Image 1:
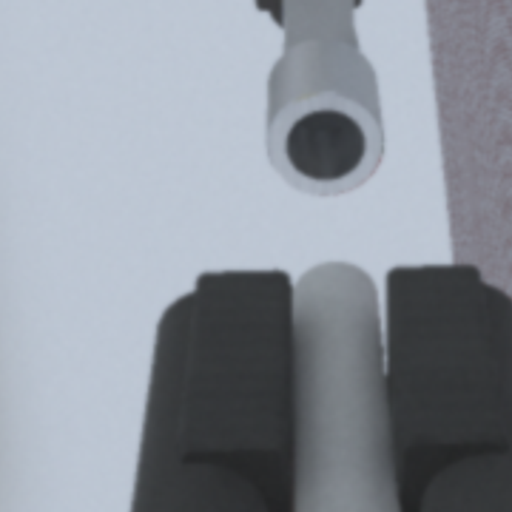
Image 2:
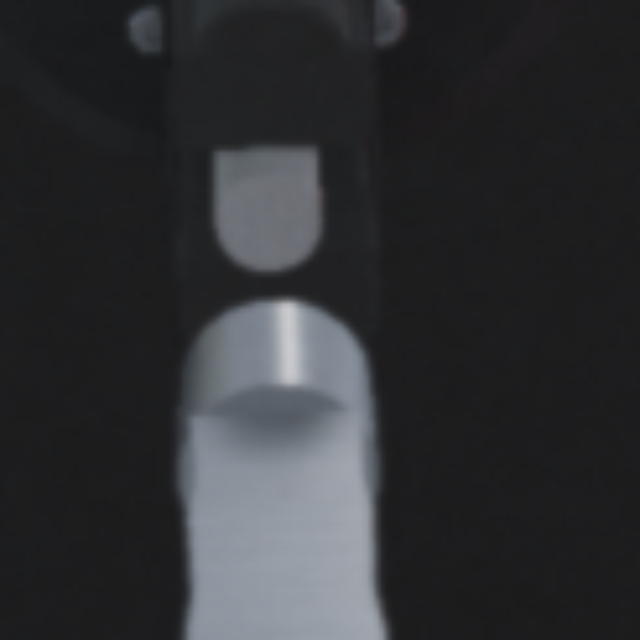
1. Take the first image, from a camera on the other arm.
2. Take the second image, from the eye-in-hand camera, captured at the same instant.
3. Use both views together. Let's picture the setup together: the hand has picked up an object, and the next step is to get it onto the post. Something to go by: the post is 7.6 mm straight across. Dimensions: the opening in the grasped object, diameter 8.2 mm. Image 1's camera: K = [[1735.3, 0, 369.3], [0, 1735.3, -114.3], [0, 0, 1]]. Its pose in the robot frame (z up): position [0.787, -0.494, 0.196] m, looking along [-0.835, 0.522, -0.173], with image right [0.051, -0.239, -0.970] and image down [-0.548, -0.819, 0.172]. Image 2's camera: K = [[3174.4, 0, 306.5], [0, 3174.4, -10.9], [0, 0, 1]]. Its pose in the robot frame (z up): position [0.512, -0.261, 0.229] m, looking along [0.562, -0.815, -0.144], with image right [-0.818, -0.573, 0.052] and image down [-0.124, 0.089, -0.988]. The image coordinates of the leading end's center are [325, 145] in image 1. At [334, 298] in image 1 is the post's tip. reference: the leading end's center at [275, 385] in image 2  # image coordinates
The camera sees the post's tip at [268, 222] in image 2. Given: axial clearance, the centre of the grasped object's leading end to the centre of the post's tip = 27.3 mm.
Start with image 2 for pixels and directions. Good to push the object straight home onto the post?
Yes. It's lined up and straight, so guide it straight on.
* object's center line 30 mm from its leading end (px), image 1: [318, 21]
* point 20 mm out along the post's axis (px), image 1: [327, 181]
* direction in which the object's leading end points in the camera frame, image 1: [0.05, 0.35, -0.94]
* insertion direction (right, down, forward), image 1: [0.05, 0.35, -0.94]
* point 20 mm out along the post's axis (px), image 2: [273, 338]
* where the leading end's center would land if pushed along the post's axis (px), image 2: [268, 222]
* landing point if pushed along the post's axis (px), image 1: [334, 298]
